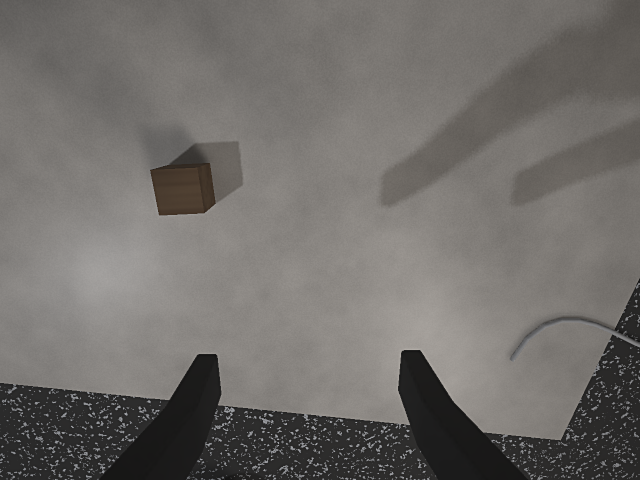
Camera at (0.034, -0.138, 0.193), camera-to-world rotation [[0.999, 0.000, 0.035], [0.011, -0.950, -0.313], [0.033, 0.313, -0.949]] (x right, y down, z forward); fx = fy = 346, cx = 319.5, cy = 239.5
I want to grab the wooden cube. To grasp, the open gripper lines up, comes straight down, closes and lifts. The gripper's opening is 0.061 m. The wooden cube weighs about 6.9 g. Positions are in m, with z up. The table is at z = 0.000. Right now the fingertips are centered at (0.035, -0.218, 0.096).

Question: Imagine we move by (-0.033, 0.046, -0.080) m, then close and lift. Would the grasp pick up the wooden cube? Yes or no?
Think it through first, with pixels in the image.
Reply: Open fingertips: (185, 194) and (304, 194)
Their height above the table: 0.016 m
Way in: a finger hits the wooden cube at (164, 181).
Answer: No

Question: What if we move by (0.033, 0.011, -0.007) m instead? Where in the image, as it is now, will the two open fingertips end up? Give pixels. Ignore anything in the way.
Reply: (318, 333) and (490, 330)

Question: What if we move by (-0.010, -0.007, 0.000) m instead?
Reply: (191, 392) and (369, 388)
